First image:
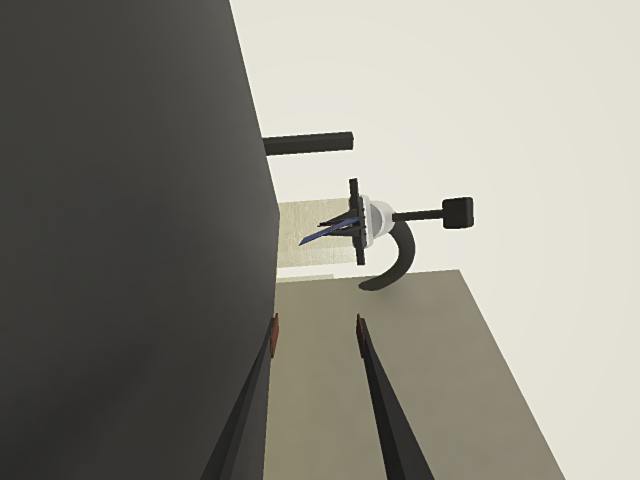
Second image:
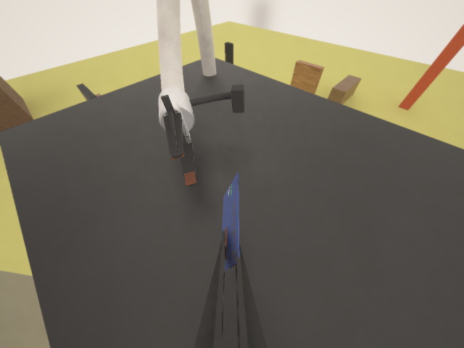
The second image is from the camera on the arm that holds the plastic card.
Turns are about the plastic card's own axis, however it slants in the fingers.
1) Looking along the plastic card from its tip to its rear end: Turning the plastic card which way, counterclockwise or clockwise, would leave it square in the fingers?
Clockwise
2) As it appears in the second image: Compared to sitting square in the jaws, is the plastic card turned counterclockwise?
No
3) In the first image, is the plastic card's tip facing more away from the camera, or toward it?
Toward
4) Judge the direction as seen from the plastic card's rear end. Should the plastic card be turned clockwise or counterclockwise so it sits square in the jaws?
Counterclockwise
